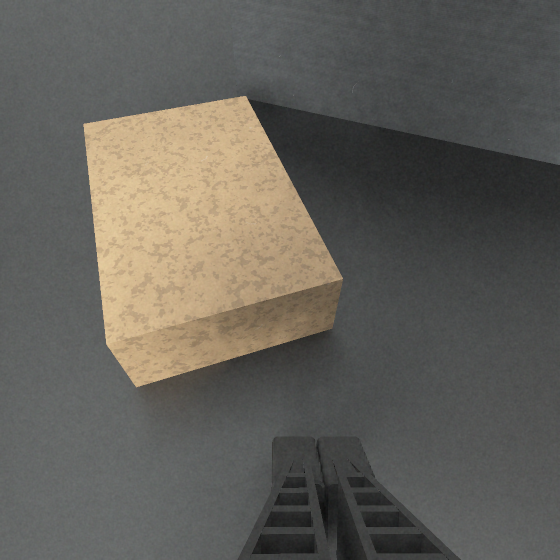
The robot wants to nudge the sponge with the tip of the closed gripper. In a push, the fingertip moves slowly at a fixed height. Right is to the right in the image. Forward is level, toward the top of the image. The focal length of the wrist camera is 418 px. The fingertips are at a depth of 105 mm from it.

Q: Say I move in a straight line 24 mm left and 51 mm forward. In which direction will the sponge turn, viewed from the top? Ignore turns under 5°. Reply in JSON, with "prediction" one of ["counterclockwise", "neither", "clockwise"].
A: {"prediction": "neither"}
